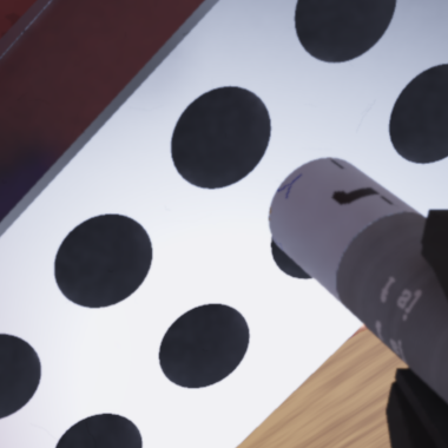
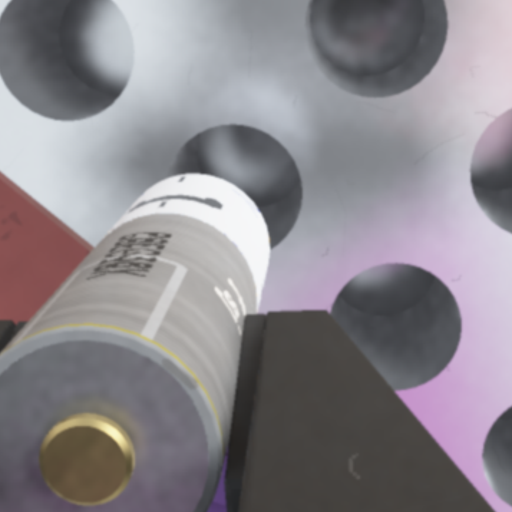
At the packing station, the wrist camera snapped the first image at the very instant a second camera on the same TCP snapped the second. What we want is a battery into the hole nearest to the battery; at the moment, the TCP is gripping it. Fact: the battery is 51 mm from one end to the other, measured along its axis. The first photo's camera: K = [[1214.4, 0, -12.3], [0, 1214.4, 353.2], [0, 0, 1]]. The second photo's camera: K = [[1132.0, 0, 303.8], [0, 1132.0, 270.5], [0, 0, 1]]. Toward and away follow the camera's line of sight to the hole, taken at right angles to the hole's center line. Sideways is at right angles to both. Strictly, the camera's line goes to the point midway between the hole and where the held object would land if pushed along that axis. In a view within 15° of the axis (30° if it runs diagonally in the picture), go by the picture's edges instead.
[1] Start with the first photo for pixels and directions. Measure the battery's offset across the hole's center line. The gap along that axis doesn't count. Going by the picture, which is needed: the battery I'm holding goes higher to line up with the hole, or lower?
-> lower
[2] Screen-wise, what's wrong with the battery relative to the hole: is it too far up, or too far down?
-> It's too far up on the screen.
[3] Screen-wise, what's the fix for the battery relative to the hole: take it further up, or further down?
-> Take it further down on the screen.
